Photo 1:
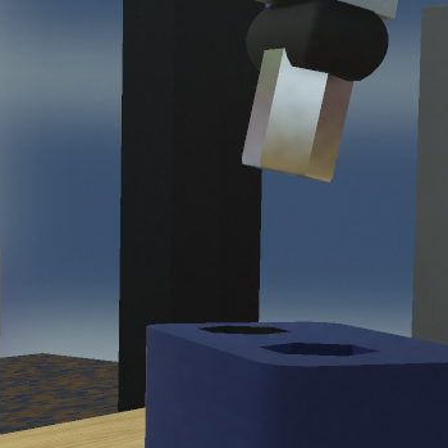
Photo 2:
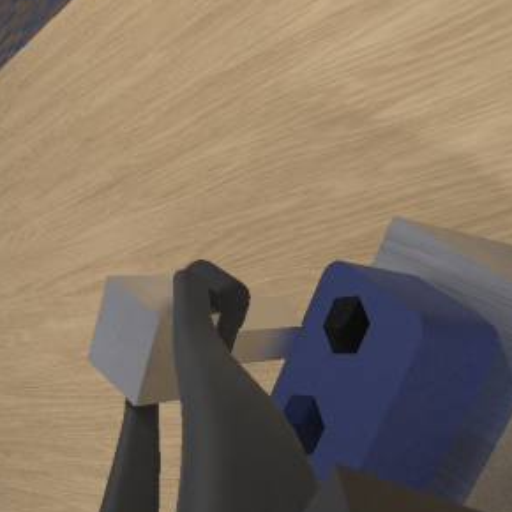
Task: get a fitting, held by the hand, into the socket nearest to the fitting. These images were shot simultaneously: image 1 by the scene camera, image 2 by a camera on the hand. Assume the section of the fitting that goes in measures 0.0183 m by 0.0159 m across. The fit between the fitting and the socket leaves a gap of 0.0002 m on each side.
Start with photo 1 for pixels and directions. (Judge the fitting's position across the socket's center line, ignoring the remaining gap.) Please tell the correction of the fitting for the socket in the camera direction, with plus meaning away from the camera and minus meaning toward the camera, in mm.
-3.1 mm

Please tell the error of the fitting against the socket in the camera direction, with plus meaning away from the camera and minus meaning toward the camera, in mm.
+3.1 mm

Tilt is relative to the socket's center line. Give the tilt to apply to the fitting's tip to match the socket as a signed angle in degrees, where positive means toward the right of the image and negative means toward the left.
+11°

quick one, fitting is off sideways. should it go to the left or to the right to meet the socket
to the left

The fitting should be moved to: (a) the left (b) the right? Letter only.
a

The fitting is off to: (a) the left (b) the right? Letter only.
b
